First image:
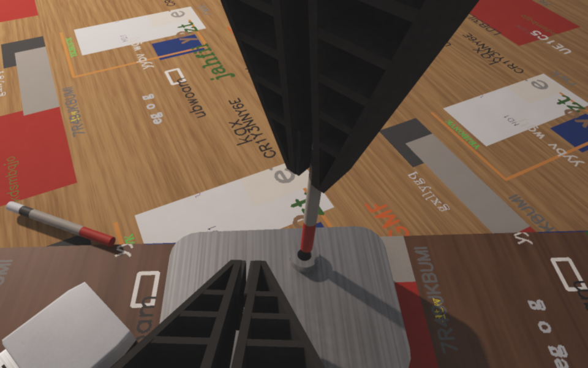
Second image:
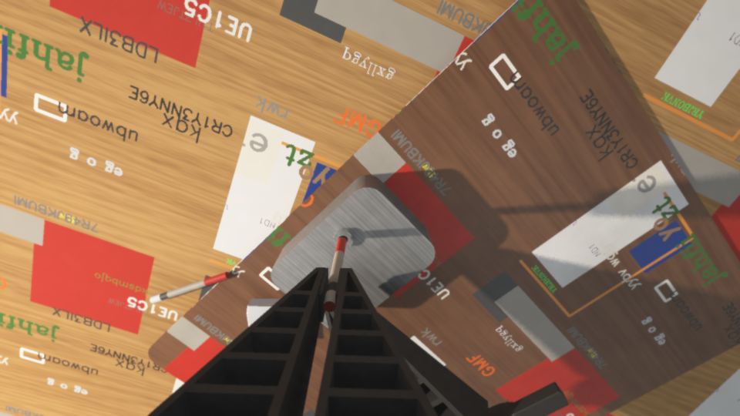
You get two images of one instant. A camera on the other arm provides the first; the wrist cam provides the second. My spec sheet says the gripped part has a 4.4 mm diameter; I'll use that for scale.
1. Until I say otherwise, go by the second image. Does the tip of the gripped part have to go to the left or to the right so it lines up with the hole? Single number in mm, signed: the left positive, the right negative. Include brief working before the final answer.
Leading end at [342, 241], hole at [343, 240]
Gap along the axis ≈ 3.3 mm
Pushed straight in, it lands at [342, 238]
Its miss has a component of 0.8 px to the left
Scale that way ≈ 1.94 px/mm
Offset = 0.8 / 1.94 = 0.4 mm
Final answer: -0.4
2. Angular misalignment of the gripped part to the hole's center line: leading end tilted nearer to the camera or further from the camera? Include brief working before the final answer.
Leading end at [342, 241]
50 mm back along its center line: [331, 298]
If it were straight, that would be at [330, 302]
The difference has a component of 4.1 px nearer to the camera
At about 2.29 px/mm, that's 4.1 / 2.29 = 1.8 mm
Its back end leans asin(1.8 / 50) = 2° that way, so its leading end points further from the camera
Final answer: further
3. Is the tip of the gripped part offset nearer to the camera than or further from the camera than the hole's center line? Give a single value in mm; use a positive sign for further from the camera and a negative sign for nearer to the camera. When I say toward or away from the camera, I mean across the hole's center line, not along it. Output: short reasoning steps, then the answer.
The second image: leading end at [342, 241], hole at [343, 240]
The first image: leading end at [306, 247], hole at [304, 254]
Let g be the gap along the axis, d the offset away from the second image's camera, and s the offset to the right in the second image
s ≈ -0.4 mm
In the second image it looks 0.5 mm out along the axis: 0.45 g + 0.89 d = 0.5
In the first image it looks 2.6 mm out along the axis: 0.53 g - 0.59 d - 0.61 s = 2.6
Solving: g = 3.2 mm, d = -1.1 mm
Final answer: -1.1
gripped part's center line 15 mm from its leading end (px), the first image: [310, 221]
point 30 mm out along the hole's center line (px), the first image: [308, 202]
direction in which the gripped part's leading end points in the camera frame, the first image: [-0.05, 0.67, 0.74]
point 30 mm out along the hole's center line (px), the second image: [337, 271]
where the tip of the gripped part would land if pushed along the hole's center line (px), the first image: [306, 252]
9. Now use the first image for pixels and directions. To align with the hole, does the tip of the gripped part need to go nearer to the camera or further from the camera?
nearer
